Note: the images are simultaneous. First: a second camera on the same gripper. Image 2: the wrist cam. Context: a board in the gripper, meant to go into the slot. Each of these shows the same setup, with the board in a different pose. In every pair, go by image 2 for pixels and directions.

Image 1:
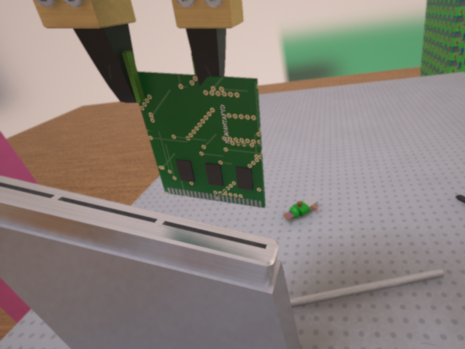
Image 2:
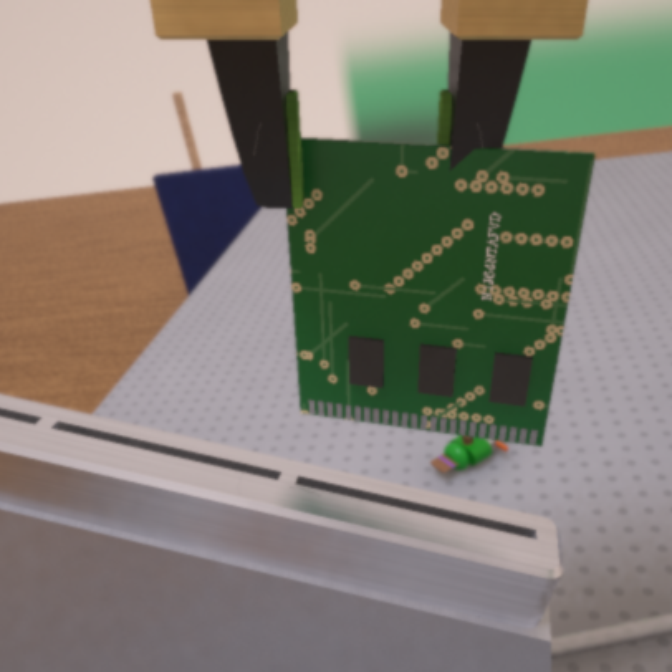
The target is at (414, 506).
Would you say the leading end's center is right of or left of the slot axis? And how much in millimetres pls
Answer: 3.2 mm left
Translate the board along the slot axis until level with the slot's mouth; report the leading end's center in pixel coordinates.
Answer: (405, 480)
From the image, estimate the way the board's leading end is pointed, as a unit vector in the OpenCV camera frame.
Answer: [0.00, 0.85, 0.53]

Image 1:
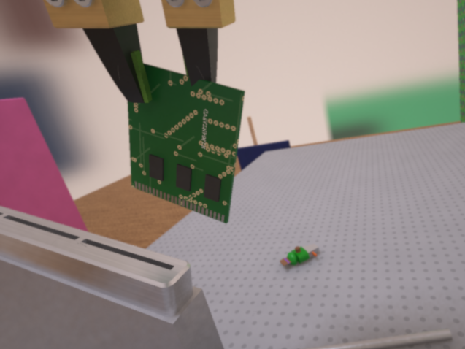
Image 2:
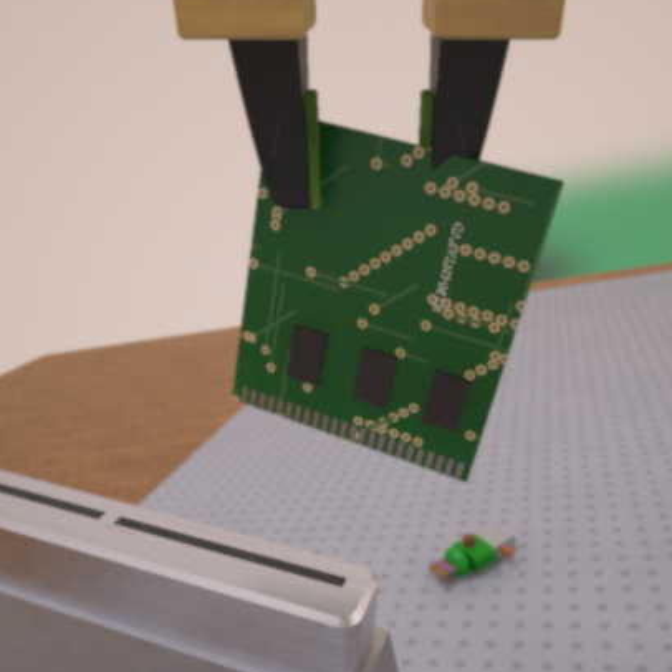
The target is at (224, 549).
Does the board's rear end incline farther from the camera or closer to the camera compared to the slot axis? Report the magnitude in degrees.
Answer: 4 deg closer
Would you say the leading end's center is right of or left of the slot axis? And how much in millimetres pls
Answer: 24.1 mm right
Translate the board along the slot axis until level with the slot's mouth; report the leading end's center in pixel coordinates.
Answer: (341, 531)
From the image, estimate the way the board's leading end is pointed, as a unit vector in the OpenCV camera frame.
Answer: [-0.20, 0.89, 0.42]

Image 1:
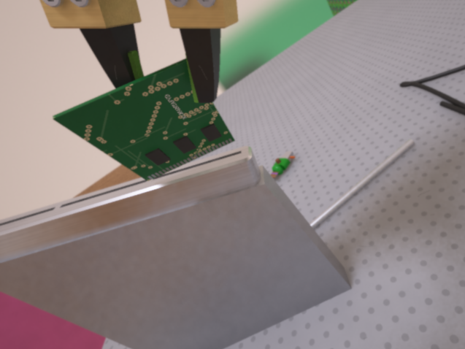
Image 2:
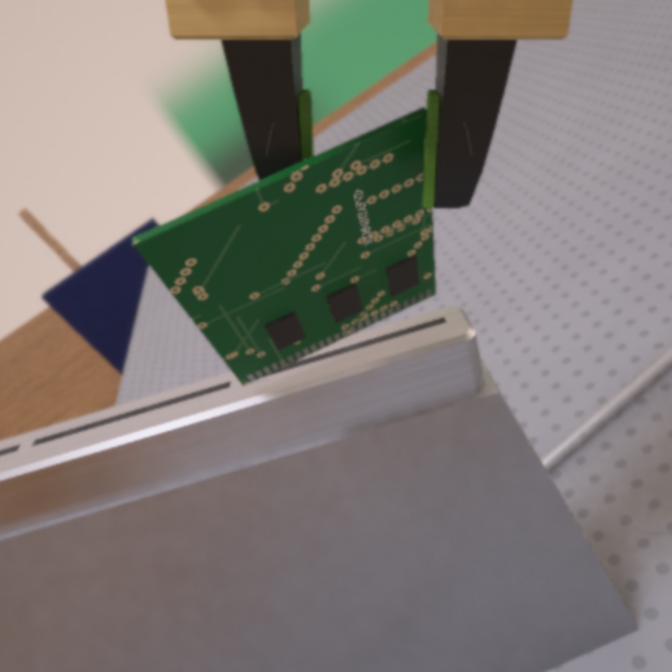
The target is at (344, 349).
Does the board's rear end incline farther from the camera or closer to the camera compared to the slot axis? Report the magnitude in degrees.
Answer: 31 deg closer
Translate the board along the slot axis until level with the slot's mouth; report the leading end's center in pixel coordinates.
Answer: (346, 356)
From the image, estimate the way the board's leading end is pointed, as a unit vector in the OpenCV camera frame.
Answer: [0.12, 0.40, 0.91]

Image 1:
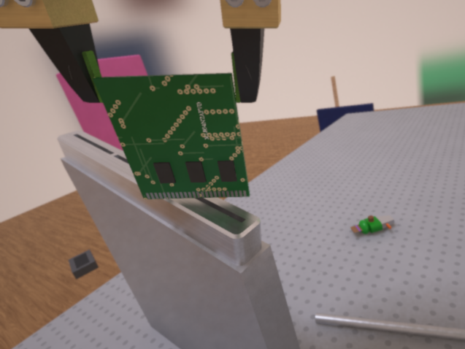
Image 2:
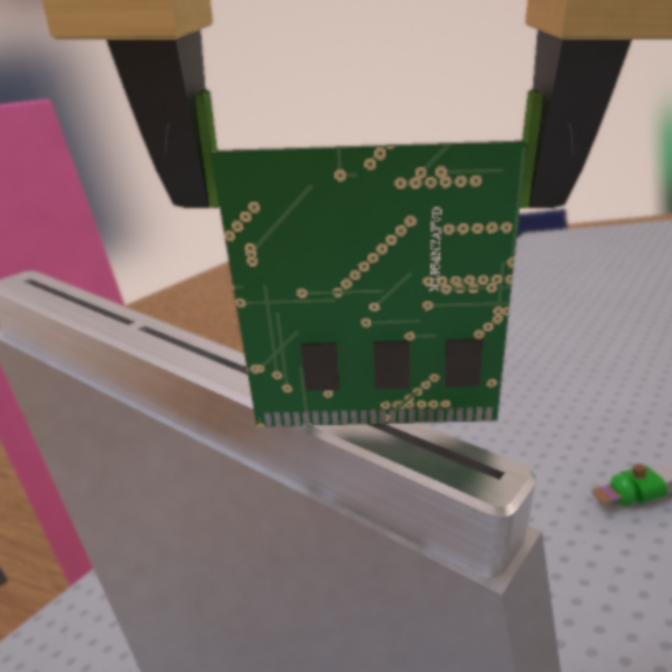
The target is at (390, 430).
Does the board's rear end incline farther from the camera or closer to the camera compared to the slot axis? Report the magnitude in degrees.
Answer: 4 deg closer
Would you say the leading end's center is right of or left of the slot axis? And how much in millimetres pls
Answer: 3.0 mm left
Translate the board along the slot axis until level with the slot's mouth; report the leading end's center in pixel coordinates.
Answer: (376, 430)
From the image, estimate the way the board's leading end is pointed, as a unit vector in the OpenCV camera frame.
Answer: [0.03, 0.82, 0.57]

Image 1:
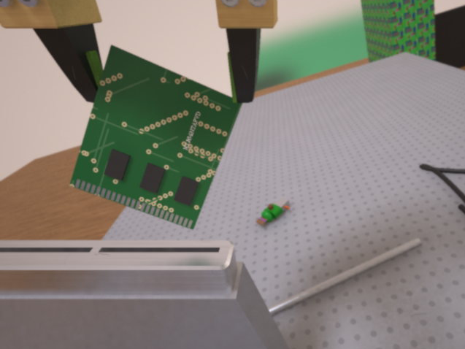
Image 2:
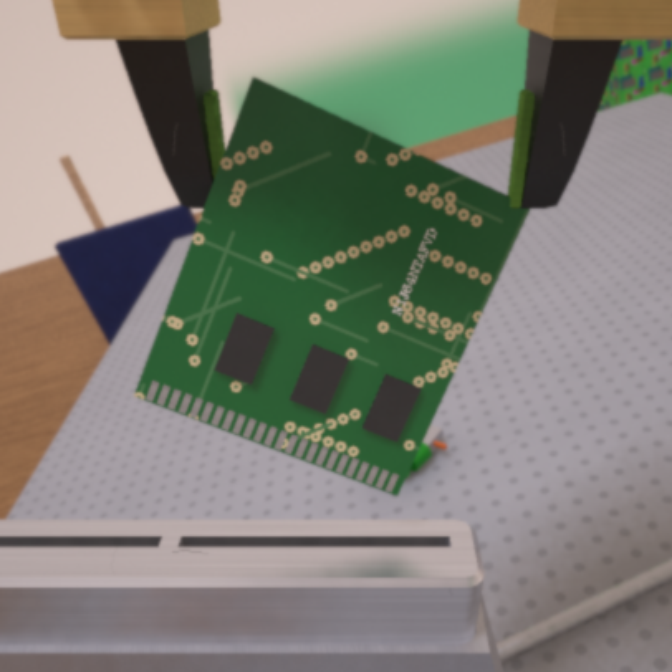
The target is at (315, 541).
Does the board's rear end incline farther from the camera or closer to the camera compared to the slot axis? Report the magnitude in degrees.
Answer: 17 deg farther
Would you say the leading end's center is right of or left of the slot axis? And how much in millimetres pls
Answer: 6.9 mm left
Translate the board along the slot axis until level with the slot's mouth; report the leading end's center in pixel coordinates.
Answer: (277, 524)
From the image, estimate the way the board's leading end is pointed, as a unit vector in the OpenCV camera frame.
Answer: [-0.40, 0.90, 0.17]
